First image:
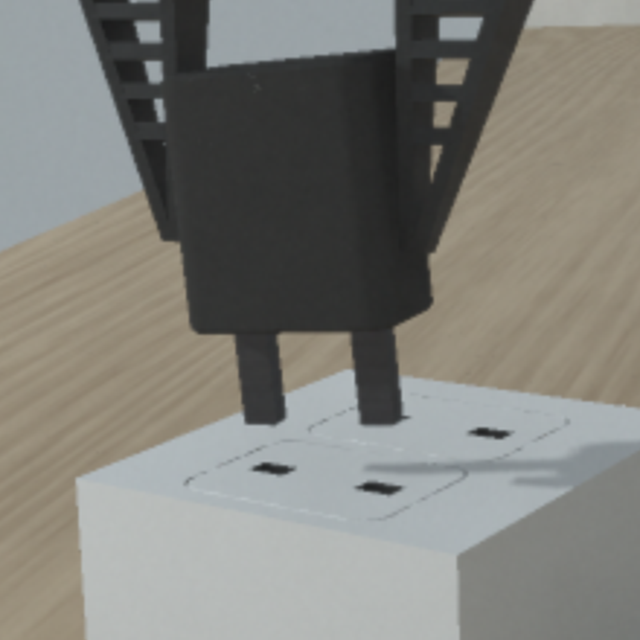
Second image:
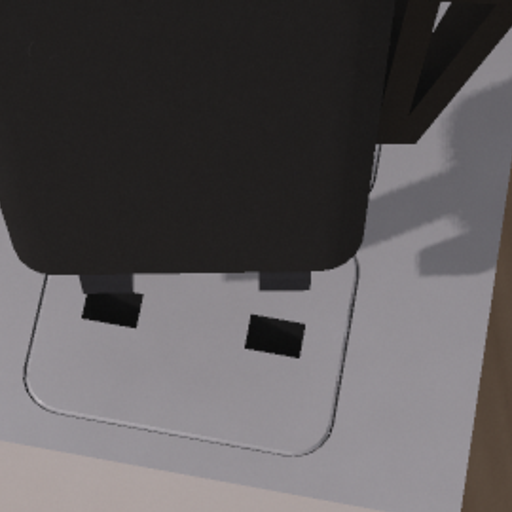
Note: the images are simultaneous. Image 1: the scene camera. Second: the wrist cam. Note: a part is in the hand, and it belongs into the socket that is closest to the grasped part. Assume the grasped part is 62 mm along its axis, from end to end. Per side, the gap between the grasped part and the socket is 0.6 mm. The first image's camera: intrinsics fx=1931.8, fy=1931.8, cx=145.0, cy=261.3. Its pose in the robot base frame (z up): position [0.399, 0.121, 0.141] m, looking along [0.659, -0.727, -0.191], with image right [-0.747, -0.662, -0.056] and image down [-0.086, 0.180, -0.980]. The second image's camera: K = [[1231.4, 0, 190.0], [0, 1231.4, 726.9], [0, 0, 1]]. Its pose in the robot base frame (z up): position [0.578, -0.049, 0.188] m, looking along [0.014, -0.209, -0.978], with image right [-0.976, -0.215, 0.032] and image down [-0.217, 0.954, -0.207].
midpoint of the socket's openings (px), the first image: (325,478)
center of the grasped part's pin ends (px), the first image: (323,423)
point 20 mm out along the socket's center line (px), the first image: (320,365)
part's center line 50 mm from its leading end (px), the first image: (290,133)
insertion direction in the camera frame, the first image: [0.06, 0.98, 0.19]
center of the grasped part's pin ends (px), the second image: (196,280)
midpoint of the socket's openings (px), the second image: (193,321)
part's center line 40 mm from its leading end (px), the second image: (175,33)
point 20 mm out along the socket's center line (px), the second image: (199,230)
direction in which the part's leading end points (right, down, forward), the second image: [0.05, 0.23, 0.97]
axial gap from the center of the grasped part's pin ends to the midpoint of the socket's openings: 0.97 cm
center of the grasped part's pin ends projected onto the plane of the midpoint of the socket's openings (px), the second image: (193,321)
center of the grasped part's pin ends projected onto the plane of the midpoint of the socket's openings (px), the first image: (325,478)
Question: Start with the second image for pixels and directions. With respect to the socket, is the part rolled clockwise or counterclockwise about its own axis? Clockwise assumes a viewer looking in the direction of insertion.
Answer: counterclockwise
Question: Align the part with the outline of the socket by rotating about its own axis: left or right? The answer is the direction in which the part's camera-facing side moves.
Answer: left
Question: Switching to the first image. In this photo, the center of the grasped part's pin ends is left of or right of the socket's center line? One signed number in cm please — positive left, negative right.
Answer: 0.00
